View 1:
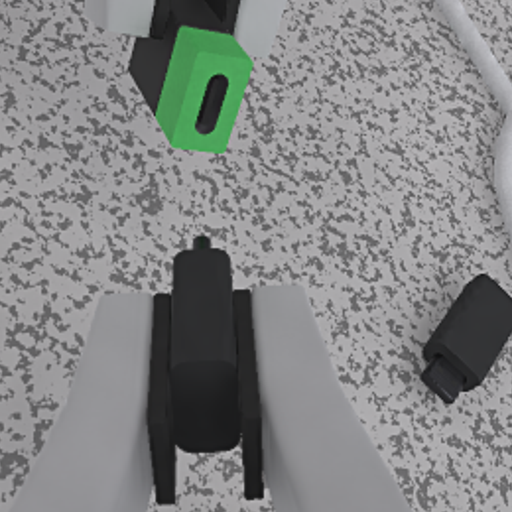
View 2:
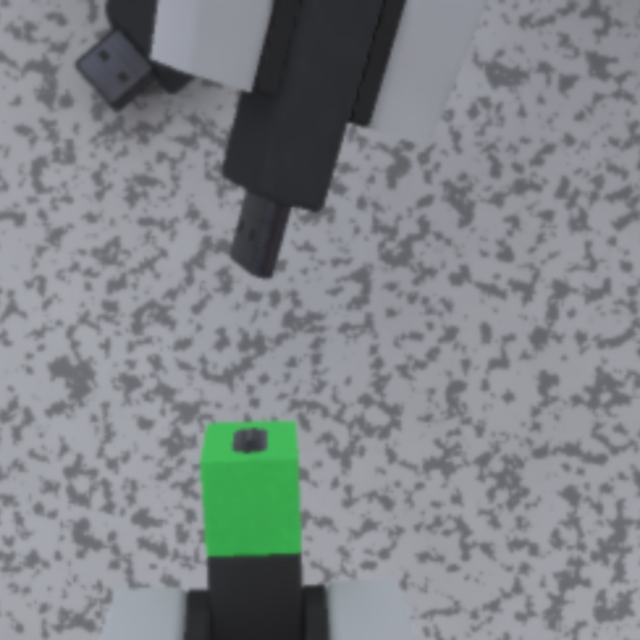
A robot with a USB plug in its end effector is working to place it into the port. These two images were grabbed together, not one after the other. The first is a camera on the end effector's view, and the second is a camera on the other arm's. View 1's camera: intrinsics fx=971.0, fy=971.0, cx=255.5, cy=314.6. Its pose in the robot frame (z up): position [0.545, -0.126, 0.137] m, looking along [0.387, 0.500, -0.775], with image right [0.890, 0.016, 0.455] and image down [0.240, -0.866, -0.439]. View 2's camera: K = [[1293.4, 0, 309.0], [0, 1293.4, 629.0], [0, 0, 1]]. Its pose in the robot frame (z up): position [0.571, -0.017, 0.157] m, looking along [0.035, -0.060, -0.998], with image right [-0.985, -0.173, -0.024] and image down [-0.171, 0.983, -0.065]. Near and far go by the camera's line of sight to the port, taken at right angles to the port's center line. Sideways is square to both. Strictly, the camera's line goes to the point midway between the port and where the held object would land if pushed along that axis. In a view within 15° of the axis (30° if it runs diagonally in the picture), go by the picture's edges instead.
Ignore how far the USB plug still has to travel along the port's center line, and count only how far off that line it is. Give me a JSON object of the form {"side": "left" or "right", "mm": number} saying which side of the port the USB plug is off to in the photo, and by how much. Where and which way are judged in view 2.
{"side": "right", "mm": 0.6}
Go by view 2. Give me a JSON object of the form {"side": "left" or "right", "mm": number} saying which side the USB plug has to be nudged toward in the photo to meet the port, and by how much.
{"side": "left", "mm": 0.6}
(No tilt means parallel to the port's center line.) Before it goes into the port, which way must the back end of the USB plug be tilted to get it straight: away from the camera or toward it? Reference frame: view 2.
The back end must be tilted 2° away from the camera.
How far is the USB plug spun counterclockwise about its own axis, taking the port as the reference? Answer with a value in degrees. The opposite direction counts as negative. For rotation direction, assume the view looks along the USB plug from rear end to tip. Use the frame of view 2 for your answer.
+19
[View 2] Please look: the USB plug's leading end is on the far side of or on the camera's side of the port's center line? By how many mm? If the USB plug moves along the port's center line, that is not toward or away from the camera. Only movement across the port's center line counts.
far side, 16.7 mm
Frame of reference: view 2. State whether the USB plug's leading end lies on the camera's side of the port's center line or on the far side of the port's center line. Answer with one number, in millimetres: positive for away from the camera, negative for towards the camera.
+16.7
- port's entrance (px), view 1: (211, 104)
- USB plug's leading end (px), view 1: (203, 261)
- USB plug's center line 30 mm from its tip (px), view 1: (205, 405)
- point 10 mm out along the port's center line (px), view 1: (236, 141)
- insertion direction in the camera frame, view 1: [-0.34, -0.61, 0.71]
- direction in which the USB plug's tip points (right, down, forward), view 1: [-0.05, -0.55, 0.83]
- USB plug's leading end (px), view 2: (249, 269)
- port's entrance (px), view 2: (250, 440)
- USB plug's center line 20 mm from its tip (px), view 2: (309, 45)
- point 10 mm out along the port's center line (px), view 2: (244, 321)
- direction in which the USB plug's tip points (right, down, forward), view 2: [-0.28, 0.88, 0.38]
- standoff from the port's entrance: 12.3 mm
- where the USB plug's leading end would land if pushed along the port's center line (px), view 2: (255, 398)
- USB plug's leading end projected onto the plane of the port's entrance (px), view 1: (176, 211)
